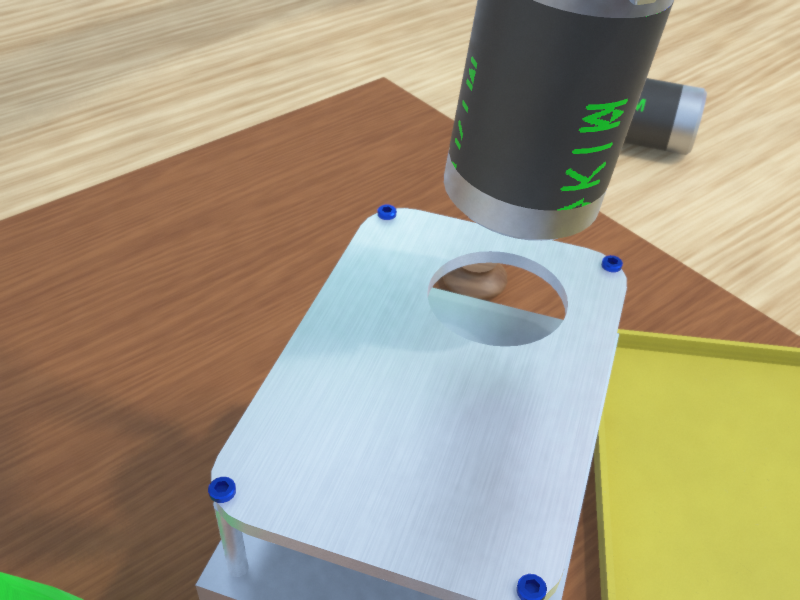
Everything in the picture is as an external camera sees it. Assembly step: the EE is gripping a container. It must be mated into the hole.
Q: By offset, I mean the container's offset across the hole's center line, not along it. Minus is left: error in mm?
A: 2.0 mm
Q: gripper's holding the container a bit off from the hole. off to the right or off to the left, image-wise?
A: to the right
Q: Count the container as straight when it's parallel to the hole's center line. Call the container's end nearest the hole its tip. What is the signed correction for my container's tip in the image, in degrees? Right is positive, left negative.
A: 6°
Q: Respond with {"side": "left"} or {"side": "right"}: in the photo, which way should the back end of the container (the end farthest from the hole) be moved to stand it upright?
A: {"side": "left"}
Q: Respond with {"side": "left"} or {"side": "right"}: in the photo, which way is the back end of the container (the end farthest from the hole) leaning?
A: {"side": "right"}
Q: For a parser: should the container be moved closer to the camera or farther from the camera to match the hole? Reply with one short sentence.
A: It should be moved farther from the camera.
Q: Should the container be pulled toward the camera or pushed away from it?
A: pushed
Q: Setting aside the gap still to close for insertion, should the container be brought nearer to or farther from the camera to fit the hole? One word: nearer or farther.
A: farther
